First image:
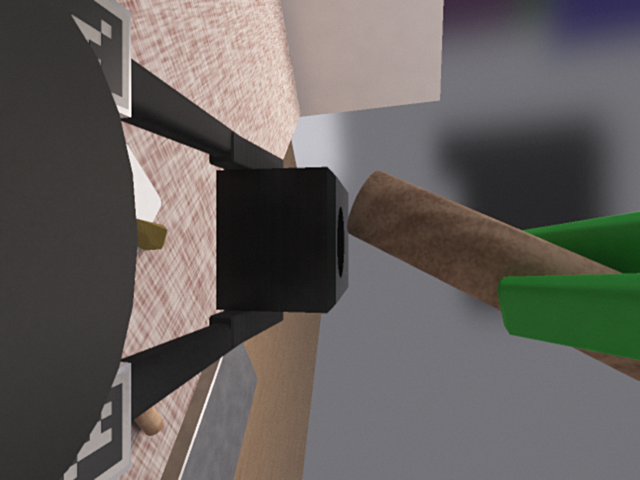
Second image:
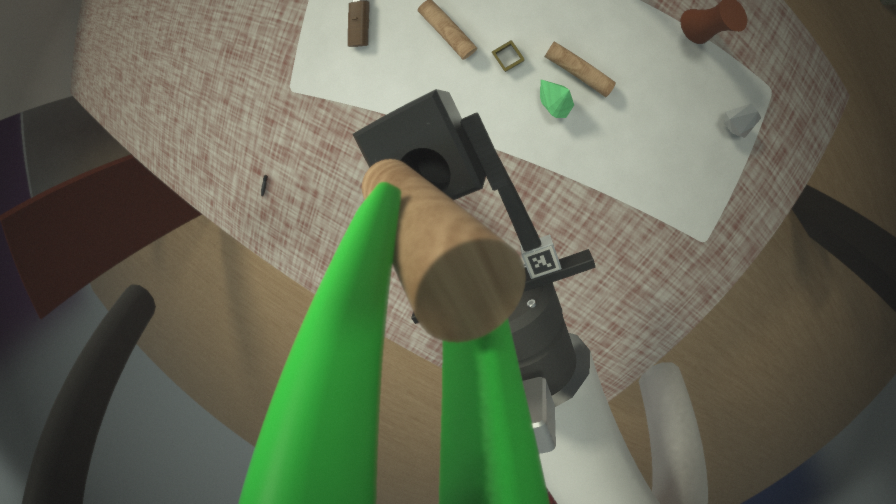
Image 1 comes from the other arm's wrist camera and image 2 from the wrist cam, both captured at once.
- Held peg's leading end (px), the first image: (365, 203)
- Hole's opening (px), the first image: (341, 242)
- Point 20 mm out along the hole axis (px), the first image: (409, 242)
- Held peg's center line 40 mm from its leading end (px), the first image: (496, 264)
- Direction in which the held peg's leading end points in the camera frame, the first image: [-0.82, -0.44, 0.36]
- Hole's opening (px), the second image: (423, 175)
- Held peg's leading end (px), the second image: (389, 186)
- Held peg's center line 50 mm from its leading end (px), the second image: (426, 235)
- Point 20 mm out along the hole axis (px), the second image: (409, 187)
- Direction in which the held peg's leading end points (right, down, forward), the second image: [-0.34, -0.41, 0.84]
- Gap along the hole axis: 7 mm
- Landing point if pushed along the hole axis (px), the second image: (395, 182)
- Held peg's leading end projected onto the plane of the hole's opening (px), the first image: (341, 203)
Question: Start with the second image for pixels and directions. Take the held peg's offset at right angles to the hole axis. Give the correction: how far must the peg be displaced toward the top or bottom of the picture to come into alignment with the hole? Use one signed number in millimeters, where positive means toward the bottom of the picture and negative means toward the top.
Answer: -3 mm
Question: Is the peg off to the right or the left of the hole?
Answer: It's off to the left.
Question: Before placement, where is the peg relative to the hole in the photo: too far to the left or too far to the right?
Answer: It's too far to the left.
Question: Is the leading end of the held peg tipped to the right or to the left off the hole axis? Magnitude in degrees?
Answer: Left, 29 degrees
